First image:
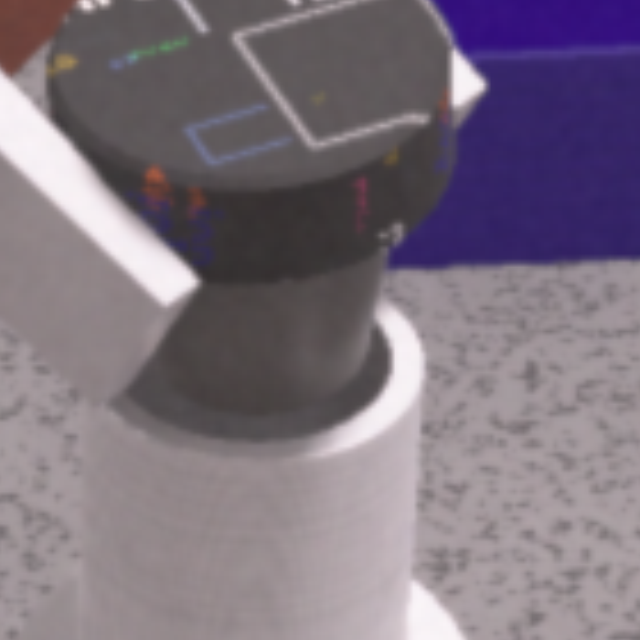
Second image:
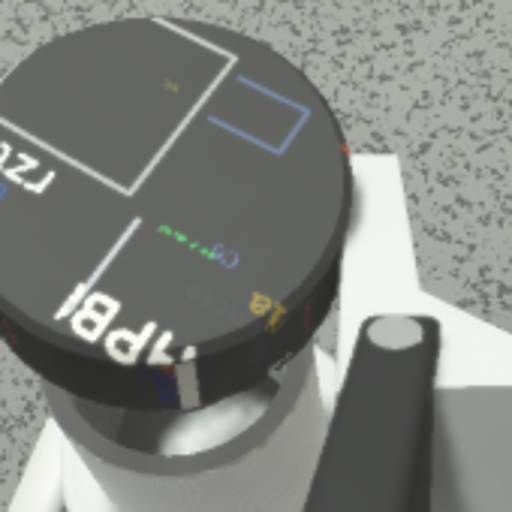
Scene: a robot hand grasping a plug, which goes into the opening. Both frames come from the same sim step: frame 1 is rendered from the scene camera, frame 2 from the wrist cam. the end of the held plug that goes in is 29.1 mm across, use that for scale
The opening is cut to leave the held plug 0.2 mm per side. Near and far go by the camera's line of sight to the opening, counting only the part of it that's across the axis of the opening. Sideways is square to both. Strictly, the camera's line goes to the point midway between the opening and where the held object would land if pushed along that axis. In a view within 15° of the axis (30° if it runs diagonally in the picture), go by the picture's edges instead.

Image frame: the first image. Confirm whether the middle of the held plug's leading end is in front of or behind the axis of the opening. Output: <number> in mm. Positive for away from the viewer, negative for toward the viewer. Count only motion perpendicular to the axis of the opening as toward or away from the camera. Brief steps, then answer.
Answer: The first image: leading end at (259, 344), opening at (252, 356)
The second image: leading end at (171, 332), opening at (172, 346)
Let g be the gap along the axis, d the offset away from the first image's camera, and s the offset to the right in the first image
s ≈ 0.8 mm
In the first image it looks 1.3 mm out along the axis: 0.8 g + 0.6 d = 1.3
In the second image it looks 0.5 mm across the axis (right is positive): -0.97 d - 0.25 s = 0.5
Solving: g = 2.2 mm, d = -0.7 mm
Final answer: -0.7
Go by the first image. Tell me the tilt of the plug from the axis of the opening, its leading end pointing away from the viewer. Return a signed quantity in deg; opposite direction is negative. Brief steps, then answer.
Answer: If it were straight, the plug would be seen about 53° from end-on
It's seen about 49° from end-on
Its rear end leans 53 - 49 = 4° toward the viewer, so its leading end points away from the viewer
Final answer: 4
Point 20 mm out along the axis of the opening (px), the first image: (257, 201)
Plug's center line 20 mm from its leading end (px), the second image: (159, 258)
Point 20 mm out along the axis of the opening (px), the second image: (145, 274)
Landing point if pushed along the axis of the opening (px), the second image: (173, 339)
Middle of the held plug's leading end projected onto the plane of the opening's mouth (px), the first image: (259, 360)
